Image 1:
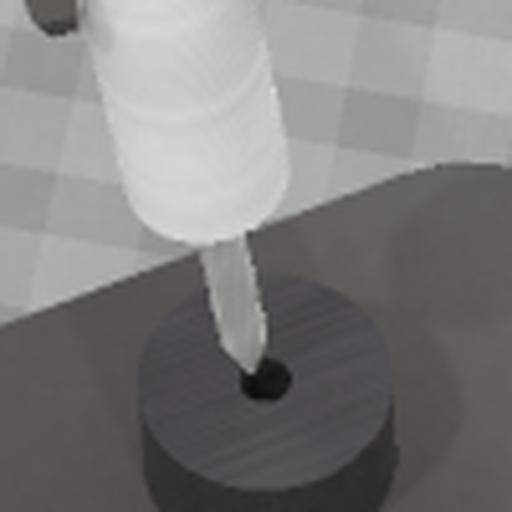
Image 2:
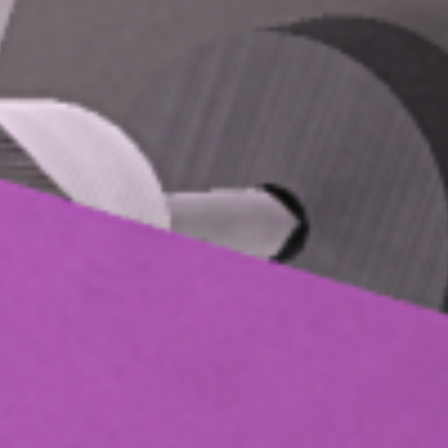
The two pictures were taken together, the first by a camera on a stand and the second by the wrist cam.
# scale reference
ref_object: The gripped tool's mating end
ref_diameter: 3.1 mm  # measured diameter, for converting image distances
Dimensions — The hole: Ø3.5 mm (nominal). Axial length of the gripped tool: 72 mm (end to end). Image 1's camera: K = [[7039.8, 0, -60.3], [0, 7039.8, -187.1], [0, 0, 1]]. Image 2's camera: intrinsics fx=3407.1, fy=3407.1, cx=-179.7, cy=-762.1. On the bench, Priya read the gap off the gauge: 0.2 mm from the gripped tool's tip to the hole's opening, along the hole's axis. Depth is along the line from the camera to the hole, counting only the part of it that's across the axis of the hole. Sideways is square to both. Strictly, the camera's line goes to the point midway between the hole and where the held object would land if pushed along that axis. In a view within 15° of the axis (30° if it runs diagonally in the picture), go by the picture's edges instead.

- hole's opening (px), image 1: (265, 380)
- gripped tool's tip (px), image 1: (251, 371)
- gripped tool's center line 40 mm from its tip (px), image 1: (178, 45)
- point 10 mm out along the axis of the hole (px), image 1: (261, 297)
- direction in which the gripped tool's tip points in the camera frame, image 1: [0.15, 0.57, 0.81]
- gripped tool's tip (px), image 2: (293, 221)
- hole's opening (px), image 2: (272, 224)
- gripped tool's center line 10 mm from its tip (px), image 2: (204, 229)
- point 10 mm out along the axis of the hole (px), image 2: (176, 253)
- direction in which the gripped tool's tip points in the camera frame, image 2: [0.49, 0.21, 0.84]
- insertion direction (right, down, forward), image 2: [0.52, 0.12, 0.84]
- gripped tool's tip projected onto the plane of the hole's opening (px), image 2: (294, 221)
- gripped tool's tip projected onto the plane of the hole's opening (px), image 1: (251, 372)
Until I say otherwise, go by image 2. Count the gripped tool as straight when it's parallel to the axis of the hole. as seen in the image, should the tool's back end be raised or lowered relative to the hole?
it should be lowered.
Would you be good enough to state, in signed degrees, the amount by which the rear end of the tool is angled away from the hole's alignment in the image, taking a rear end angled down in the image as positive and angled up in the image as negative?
-4.3°
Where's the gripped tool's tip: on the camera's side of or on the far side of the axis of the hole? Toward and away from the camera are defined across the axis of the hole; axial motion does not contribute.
camera's side
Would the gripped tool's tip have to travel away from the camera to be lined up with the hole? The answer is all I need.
yes
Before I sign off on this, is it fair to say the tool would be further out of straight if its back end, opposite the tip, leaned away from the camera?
No
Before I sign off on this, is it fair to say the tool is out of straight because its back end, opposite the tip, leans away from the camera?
No
